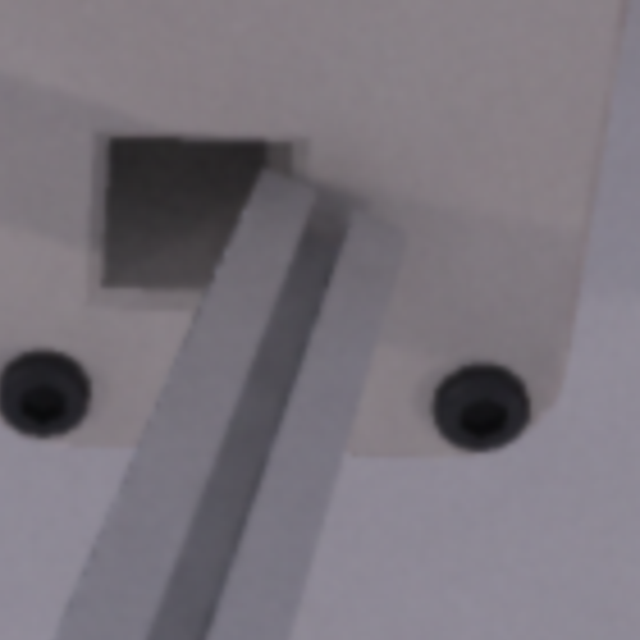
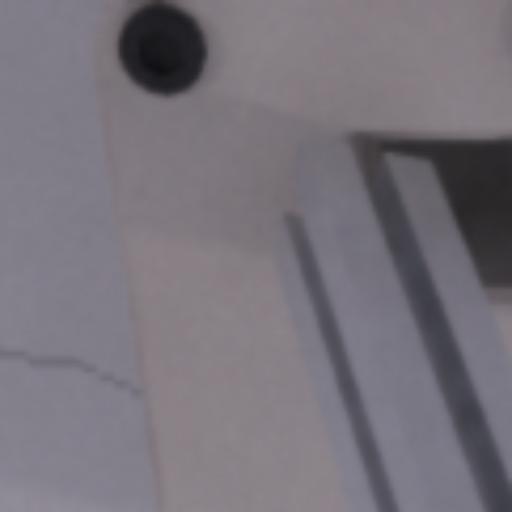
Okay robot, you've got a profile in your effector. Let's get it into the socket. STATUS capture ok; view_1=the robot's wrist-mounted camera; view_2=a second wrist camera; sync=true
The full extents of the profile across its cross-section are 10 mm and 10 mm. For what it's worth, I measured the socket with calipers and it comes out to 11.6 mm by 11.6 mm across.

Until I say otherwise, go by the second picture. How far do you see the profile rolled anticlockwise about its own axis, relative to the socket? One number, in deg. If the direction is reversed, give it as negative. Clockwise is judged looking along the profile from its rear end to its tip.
-18.6
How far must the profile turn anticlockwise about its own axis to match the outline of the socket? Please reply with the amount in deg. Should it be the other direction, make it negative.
18.6
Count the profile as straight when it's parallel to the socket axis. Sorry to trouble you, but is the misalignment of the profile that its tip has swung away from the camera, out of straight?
No
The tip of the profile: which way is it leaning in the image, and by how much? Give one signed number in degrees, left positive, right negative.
14.3°
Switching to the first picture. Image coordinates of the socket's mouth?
[195, 224]
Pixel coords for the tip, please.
[304, 265]
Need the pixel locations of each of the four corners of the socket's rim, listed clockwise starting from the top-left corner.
[109, 144], [294, 149], [279, 301], [101, 296]
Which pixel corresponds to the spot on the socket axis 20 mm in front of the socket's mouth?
[206, 410]
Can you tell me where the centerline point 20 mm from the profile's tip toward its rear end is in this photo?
[255, 398]
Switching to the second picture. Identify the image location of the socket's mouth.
[445, 219]
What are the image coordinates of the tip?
[350, 208]
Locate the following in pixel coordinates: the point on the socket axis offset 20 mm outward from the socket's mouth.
[435, 314]
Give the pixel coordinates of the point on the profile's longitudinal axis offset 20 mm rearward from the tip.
[399, 345]
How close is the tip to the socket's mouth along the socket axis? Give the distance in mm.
1.9 mm
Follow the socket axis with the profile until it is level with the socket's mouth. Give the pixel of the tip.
[352, 200]
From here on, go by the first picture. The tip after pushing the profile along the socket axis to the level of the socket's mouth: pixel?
[302, 249]
